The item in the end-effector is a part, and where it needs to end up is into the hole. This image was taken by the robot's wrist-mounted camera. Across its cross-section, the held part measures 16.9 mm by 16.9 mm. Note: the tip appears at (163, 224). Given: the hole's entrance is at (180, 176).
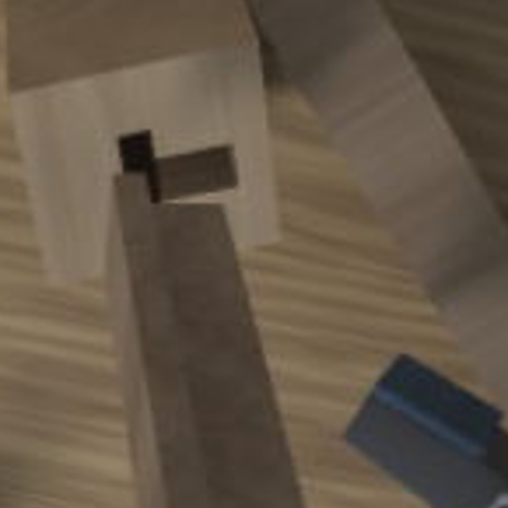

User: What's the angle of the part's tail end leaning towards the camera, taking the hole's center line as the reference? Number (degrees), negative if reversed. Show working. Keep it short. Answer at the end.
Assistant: If it were straight, the part would be seen about 27° from end-on
It's seen about 28° from end-on
Its tail end leans 28 - 27 = 1° further from the camera, so its tip points nearer to the camera
Answer: -1
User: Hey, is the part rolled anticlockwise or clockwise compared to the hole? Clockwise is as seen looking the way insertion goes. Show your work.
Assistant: Across its tip, its midline runs from (107, 224) to (220, 224)
Matched to the hole, that would run from (108, 235) to (220, 212)
So it's rolled about 13° clockwise
Answer: Clockwise
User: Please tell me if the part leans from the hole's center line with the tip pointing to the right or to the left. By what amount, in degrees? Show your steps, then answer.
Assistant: Tip at (163, 224)
50 mm back along its center line: (202, 407)
If it were straight, that would be at (196, 403)
The difference has a component of 4.2 px to the right
At about 7.99 px/mm, that's 4.2 / 7.99 = 0.5 mm
Its tail end leans asin(0.5 / 50) = 1° that way, so its tip points to the left
Answer: Left, 1°
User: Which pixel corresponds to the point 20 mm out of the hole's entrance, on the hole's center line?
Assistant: (192, 235)
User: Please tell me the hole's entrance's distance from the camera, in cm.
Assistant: 27.3 cm
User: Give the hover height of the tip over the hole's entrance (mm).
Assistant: 12.5 mm
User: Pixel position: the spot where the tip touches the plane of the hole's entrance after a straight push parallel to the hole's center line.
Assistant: (157, 188)
